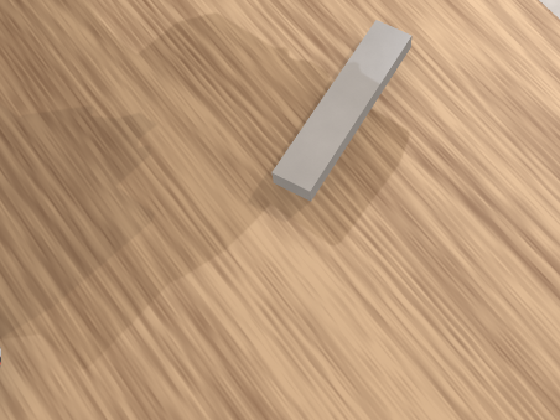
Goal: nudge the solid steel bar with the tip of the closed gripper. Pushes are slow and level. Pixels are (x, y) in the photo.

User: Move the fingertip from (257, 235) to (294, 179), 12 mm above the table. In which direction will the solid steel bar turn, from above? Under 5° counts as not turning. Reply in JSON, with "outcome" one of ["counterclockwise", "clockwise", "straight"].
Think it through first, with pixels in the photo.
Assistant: In the photo, it goes mostly up.
The center of mass is at (345, 106).
The push's line passes through the center of mass.
Pushing up, through the center of mass, slides it with almost no turn.
Answer: {"outcome": "straight"}
